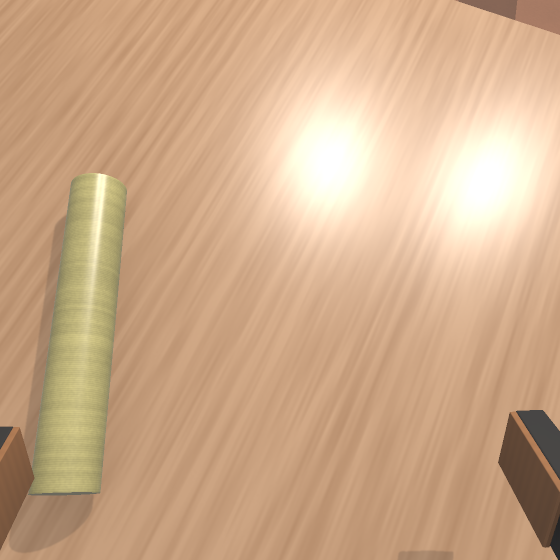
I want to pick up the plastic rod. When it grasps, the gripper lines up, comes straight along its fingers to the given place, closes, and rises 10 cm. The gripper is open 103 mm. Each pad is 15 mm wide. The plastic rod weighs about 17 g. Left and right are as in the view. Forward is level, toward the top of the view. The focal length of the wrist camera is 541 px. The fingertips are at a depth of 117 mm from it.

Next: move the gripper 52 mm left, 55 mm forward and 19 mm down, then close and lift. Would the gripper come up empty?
No.

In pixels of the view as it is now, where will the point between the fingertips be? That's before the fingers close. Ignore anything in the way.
(89, 254)
